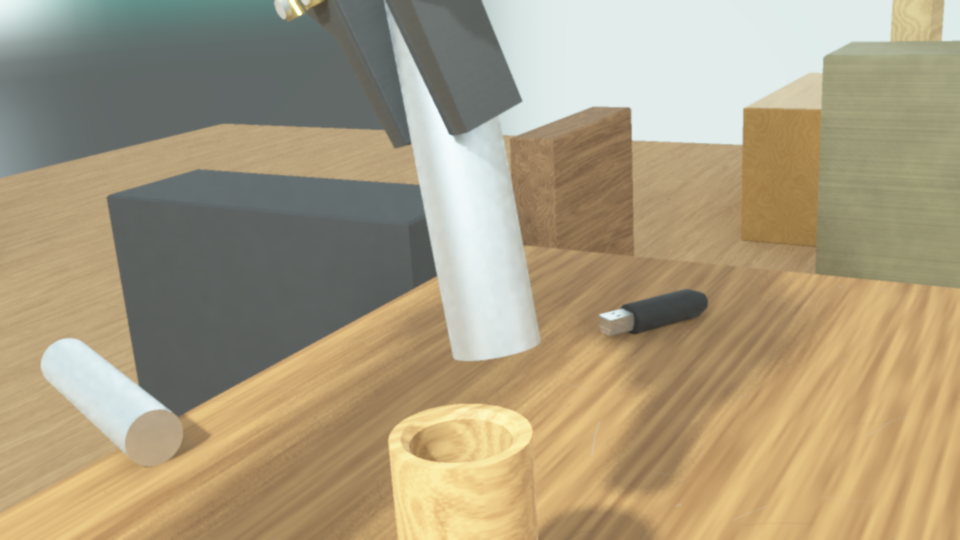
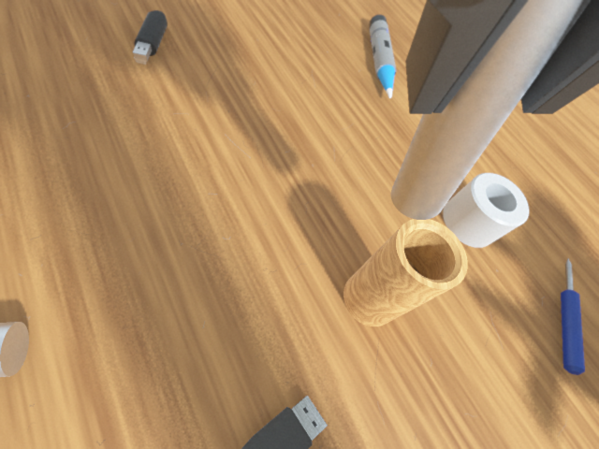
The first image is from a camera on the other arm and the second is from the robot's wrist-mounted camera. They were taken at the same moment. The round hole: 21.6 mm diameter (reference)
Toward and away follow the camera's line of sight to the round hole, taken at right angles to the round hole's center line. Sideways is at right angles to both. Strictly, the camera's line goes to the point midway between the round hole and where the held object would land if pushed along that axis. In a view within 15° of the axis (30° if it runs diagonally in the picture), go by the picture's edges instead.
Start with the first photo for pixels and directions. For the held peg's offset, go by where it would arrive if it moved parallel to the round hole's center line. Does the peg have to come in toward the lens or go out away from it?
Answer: in

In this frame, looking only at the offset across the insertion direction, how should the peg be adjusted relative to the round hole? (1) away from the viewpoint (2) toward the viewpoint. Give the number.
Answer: 2

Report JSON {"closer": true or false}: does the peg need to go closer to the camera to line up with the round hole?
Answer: {"closer": true}

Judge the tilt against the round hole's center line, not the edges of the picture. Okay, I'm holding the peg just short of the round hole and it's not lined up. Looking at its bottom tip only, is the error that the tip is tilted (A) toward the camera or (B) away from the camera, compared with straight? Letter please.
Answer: A

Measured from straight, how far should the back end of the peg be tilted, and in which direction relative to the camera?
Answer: 11°, toward the camera

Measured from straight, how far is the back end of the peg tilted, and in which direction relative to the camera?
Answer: 11°, away from the camera

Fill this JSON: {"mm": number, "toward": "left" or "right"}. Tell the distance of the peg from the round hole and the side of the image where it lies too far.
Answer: {"mm": 8.9, "toward": "right"}

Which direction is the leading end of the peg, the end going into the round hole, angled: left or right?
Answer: right

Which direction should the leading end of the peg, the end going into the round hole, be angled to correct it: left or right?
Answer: left
